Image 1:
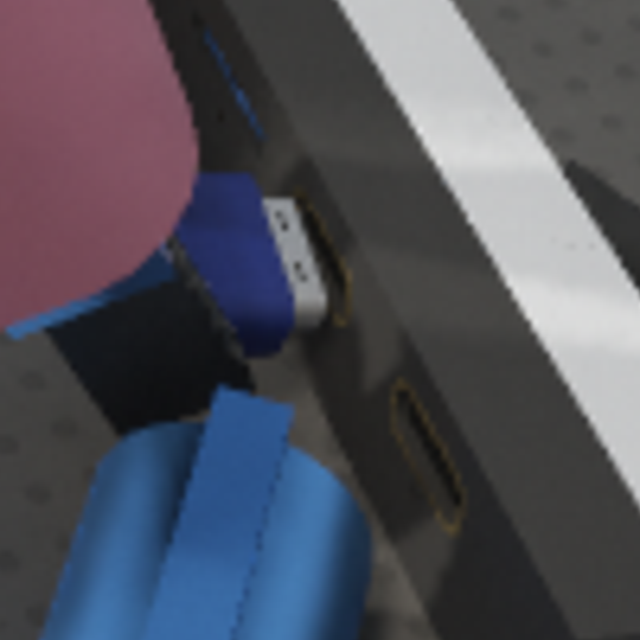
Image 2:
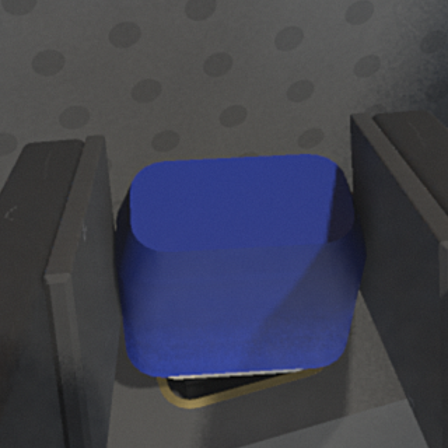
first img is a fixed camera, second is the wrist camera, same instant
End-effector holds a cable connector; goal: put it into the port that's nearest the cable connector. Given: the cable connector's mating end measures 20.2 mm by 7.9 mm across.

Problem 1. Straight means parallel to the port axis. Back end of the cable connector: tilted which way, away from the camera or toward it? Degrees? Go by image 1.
Toward the camera, 2°

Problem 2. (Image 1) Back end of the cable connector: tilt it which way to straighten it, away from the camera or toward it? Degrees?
Away from the camera, 2°

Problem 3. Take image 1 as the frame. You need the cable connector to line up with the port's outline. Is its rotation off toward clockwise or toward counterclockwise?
It's off toward clockwise.

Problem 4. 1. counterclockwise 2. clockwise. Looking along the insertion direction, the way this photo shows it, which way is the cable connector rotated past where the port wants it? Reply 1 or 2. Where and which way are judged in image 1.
2

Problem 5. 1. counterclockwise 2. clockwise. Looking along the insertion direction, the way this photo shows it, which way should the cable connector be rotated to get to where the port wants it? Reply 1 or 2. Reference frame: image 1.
1

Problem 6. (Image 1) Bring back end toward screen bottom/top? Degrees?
Toward screen bottom, 5°

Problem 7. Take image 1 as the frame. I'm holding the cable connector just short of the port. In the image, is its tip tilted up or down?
Down

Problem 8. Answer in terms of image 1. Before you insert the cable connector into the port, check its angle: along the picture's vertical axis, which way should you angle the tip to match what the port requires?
Up

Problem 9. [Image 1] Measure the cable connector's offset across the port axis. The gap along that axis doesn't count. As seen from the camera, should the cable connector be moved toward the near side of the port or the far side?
far
